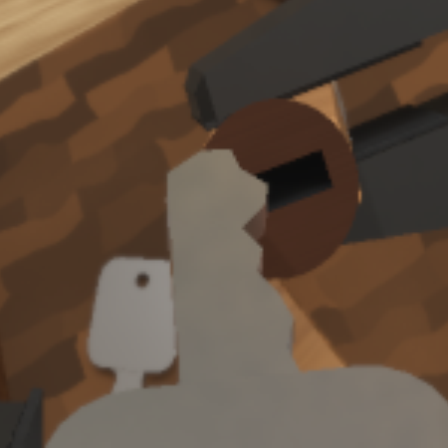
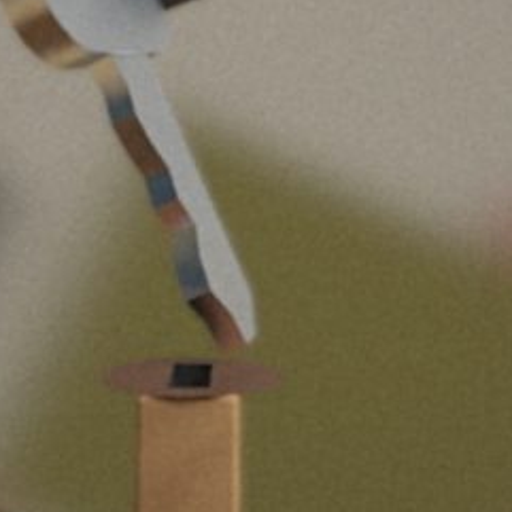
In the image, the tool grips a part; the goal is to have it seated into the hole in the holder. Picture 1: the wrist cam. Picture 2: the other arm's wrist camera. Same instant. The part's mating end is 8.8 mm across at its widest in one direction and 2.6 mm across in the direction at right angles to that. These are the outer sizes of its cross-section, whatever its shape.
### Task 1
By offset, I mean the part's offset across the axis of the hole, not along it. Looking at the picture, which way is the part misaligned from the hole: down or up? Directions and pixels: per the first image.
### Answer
Up
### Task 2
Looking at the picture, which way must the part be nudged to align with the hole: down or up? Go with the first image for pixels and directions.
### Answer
Down
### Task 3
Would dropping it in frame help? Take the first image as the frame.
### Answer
Yes
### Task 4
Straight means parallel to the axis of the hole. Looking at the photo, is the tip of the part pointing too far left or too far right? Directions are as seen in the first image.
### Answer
It's pointing too far left.
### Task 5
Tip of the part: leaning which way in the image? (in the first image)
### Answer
Left
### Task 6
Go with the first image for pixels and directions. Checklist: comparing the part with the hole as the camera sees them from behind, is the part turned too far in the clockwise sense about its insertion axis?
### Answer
Yes
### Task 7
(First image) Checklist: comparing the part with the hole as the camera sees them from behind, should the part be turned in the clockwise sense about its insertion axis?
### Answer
No
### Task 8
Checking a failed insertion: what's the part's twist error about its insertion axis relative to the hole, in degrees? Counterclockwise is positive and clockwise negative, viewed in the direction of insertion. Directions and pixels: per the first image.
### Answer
-18.4°
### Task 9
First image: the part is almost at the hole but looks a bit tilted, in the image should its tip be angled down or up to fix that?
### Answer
its tip should be angled down.
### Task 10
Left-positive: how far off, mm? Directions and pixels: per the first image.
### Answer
5.6 mm
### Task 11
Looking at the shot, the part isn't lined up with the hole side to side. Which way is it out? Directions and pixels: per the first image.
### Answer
Left
